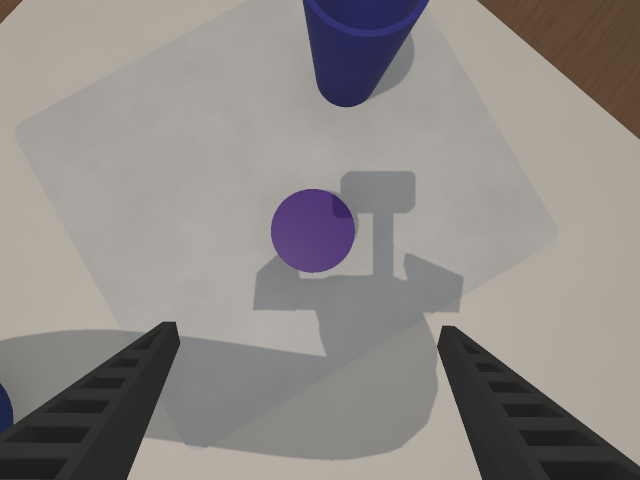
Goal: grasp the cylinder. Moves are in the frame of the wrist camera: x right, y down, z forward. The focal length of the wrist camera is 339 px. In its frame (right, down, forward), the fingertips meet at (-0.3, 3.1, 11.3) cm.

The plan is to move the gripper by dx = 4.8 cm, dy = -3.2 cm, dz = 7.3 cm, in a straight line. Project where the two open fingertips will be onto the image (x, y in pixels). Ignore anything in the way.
(322, 237) and (480, 240)

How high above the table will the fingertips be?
8.2 cm

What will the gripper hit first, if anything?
Nothing
